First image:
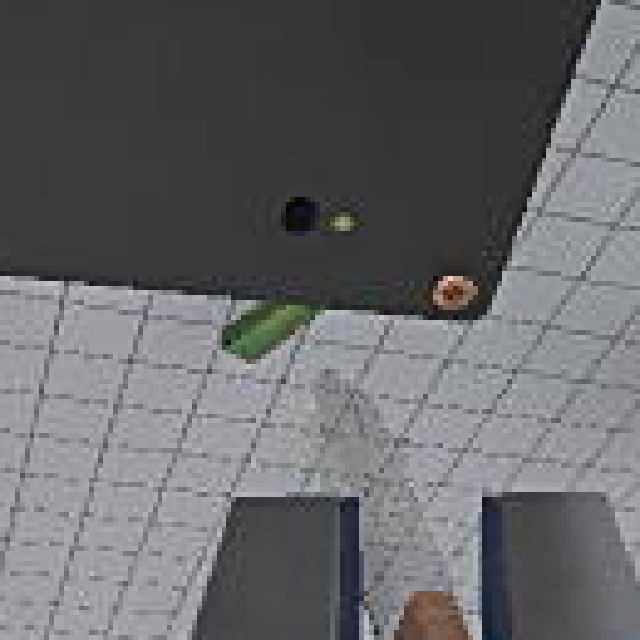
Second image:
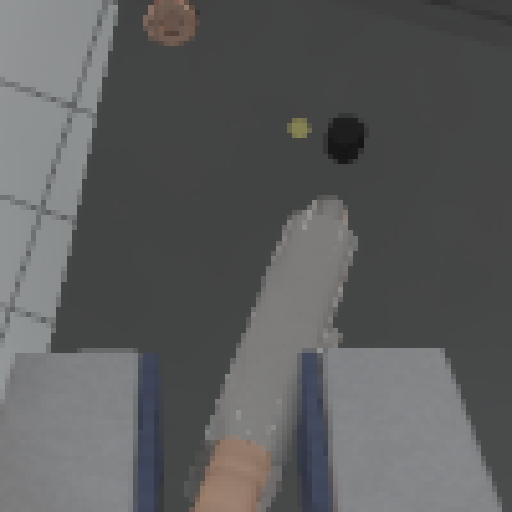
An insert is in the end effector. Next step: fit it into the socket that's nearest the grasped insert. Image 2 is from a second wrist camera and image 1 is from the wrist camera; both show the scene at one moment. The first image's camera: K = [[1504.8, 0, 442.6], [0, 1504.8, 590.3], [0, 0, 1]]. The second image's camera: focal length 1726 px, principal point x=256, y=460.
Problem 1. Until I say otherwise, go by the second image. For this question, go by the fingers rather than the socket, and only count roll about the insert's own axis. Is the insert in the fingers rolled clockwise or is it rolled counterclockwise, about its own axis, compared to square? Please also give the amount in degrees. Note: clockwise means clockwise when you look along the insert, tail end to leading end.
Unclear from this view: probably between 37° clockwise and 9° clockwise. A closer look or another angle would help.
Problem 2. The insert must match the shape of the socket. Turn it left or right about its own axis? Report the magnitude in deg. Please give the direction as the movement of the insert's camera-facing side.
Hard to tell from this view: probably between 19° left and 9° right. I'd look again from closer, or from another side.
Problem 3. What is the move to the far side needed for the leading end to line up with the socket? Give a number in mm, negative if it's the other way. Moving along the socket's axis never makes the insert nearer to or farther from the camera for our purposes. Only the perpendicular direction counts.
1.2
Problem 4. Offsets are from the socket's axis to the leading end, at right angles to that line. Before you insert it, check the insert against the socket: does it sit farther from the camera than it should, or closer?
Closer
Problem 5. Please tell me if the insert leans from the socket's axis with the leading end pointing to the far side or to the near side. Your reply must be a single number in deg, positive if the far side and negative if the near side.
-12
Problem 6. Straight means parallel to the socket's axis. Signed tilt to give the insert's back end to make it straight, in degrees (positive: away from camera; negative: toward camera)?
-12°
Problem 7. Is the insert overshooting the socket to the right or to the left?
left
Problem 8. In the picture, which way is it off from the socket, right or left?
left
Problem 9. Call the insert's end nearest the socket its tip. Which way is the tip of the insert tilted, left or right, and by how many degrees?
Right, 7 degrees
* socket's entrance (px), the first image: x=299, y=216
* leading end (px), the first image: x=326, y=385
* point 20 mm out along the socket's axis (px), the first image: x=313, y=342
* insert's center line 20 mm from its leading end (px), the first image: x=372, y=504
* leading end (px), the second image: x=328, y=214
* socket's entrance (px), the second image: x=344, y=139
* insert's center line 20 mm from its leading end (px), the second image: x=282, y=344
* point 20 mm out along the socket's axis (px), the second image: x=338, y=207
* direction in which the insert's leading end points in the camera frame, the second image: [0.21, -0.62, 0.75]
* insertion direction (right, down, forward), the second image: [0.07, -0.47, 0.88]
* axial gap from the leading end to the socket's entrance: 25.1 mm
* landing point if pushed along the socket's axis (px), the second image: x=337, y=126
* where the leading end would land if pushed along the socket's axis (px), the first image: x=307, y=224
